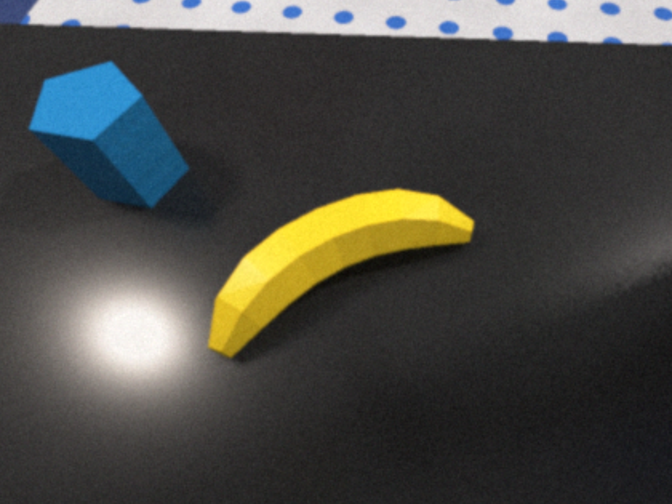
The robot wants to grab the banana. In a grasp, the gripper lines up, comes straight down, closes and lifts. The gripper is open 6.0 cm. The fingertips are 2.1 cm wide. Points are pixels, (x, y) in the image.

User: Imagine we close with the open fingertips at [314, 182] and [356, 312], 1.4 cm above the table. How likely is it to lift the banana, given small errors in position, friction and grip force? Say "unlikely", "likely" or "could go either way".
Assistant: could go either way
